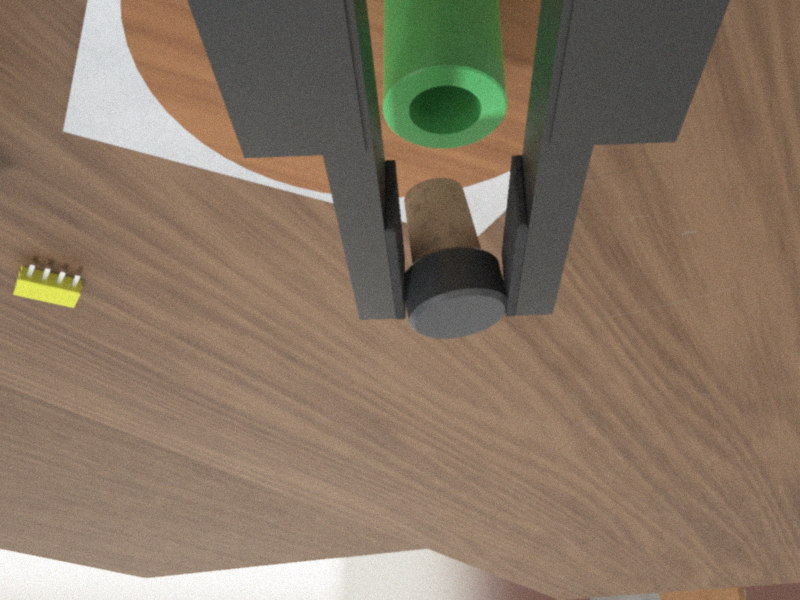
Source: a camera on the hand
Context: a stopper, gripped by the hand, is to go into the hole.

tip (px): (433, 196)
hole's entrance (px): (445, 110)
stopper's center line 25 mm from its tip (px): (455, 298)
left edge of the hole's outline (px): (408, 112)
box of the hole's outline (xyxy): [408, 85, 481, 134]
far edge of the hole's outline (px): (445, 134)
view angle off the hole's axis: 49 deg
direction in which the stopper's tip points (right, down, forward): [-0.15, -0.87, 0.46]
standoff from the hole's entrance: 11.4 mm
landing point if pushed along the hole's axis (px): (432, 153)
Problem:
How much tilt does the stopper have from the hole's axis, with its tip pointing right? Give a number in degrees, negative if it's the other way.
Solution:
-9
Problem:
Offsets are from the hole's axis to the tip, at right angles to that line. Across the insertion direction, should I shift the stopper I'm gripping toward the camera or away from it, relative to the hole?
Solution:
I should shift it toward the camera.
